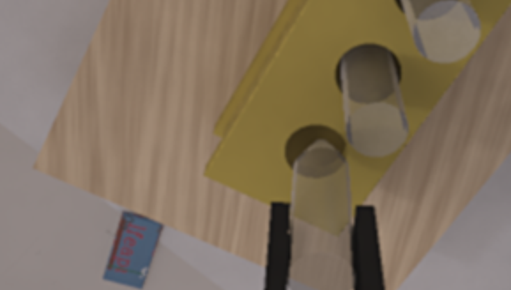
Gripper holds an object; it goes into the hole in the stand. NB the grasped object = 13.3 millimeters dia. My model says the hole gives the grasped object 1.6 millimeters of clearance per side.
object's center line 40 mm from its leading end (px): (321, 246)
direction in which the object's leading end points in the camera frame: [-0.01, -0.51, 0.86]
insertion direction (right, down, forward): [-0.03, -0.51, 0.86]
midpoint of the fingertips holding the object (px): (321, 224)
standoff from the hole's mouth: 4.3 mm
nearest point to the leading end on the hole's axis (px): (316, 160)
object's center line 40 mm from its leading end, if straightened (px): (324, 245)
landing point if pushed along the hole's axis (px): (321, 136)
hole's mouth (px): (315, 152)
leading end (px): (321, 145)
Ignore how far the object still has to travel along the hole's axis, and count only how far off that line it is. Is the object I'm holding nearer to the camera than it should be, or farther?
It's nearer than it should be.
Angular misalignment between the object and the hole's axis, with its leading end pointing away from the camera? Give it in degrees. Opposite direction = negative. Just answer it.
0
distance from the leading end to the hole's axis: 4.9 mm
